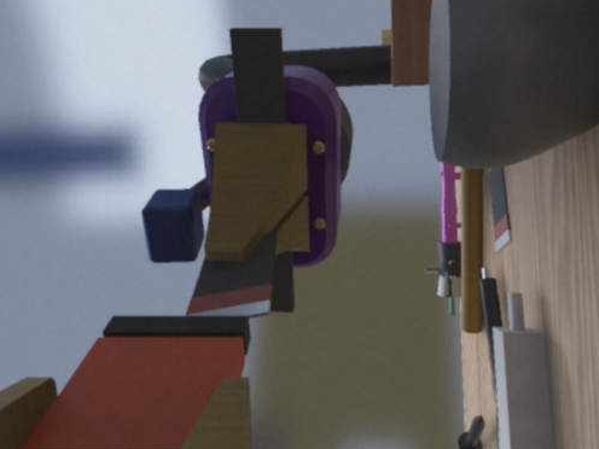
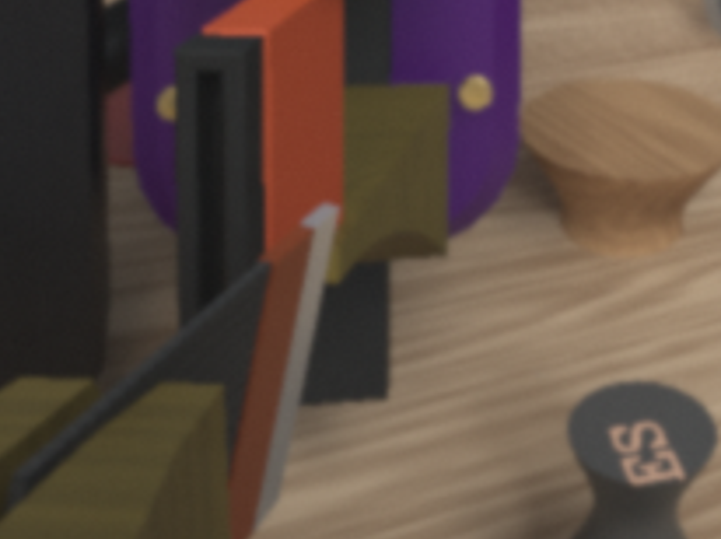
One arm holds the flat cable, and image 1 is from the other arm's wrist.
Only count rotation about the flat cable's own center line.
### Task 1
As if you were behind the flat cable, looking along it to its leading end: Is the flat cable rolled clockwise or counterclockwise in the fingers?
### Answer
Clockwise
